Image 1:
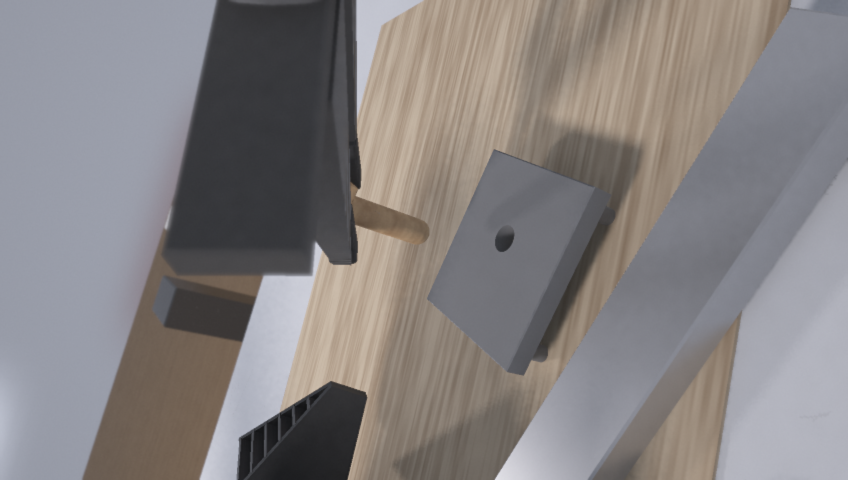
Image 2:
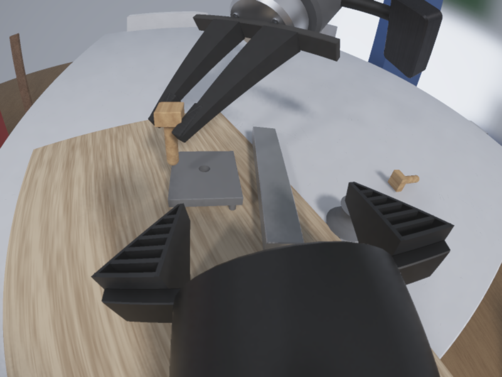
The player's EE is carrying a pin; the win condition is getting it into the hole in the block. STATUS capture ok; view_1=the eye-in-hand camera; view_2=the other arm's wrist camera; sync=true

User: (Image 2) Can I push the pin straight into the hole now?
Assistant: No. Move the pin 21 mm right and 9 mm farther from the camera. Then slide it straight in.

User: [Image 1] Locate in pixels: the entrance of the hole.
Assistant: [504, 238]

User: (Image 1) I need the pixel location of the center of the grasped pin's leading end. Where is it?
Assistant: [427, 235]

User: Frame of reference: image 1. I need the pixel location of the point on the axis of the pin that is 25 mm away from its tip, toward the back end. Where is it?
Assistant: [358, 211]

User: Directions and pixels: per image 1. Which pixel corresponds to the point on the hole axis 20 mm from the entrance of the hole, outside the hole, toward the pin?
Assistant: [451, 218]

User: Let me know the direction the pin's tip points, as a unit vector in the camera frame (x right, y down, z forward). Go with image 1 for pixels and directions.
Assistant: [0.80, 0.27, 0.53]

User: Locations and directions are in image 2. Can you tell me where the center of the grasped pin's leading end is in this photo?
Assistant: [173, 164]

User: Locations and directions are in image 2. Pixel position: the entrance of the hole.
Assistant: [204, 168]

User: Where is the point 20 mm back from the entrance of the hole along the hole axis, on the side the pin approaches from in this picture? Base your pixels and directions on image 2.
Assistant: [204, 145]

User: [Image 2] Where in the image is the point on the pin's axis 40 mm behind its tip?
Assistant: [169, 107]

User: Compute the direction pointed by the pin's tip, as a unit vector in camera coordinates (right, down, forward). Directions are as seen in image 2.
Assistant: [-0.12, 0.74, 0.66]

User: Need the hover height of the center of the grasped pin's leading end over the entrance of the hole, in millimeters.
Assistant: 12 mm

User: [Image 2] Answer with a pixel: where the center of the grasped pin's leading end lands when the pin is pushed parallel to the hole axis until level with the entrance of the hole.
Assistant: [174, 178]

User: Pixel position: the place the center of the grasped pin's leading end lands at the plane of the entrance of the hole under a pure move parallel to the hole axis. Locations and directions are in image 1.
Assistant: [456, 245]

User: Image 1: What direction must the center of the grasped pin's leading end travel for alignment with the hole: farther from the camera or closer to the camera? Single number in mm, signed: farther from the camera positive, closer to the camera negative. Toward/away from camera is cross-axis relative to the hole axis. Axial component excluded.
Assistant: -22

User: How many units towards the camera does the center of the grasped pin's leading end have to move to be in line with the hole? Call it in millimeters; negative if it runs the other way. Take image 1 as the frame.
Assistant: 22

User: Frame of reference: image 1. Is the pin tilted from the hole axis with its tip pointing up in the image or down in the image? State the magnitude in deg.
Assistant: 0.0°

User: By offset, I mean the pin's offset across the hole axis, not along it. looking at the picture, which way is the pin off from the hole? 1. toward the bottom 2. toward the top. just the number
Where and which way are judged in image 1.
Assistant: 1

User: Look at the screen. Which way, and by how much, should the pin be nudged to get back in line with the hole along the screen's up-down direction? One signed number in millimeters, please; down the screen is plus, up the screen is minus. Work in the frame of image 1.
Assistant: -7 mm
